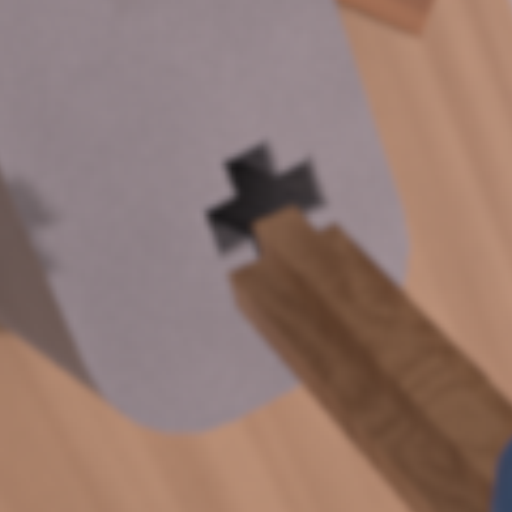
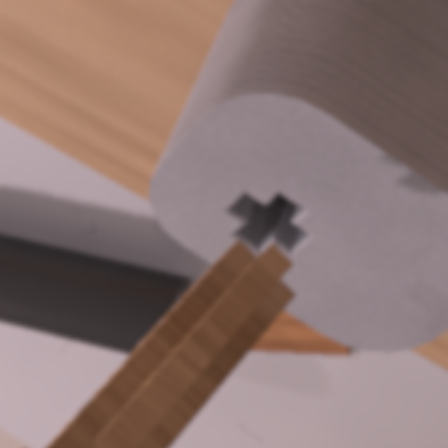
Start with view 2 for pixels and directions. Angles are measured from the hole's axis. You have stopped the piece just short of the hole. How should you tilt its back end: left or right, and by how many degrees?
Right, 13.1°

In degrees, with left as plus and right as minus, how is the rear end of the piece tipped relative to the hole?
+13.1°

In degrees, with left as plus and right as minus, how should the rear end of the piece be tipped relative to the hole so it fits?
-13.1°

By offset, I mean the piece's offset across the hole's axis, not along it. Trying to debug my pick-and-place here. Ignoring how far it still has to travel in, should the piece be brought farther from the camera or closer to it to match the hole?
Farther

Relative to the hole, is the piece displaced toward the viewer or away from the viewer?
Toward the viewer

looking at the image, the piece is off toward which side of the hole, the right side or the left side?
the right side

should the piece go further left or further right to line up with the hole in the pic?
further left

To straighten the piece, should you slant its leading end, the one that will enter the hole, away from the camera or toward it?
toward

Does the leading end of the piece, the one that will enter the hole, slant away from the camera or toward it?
away
